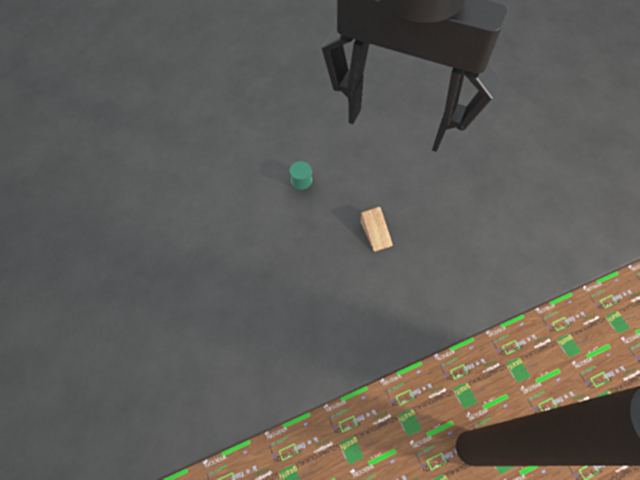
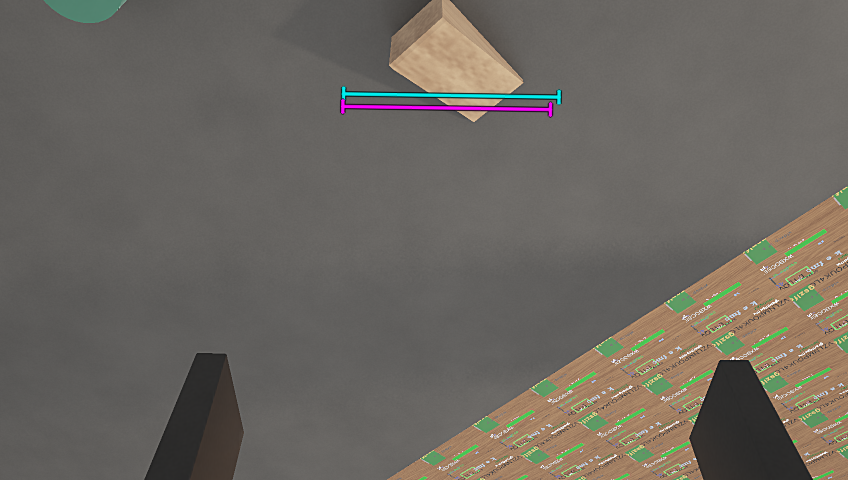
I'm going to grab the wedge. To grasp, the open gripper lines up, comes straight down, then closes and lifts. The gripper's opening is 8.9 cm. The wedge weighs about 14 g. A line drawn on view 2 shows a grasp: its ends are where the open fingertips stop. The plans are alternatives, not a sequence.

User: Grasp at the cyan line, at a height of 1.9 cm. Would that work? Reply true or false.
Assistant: false

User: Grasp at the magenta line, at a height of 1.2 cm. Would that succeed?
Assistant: No
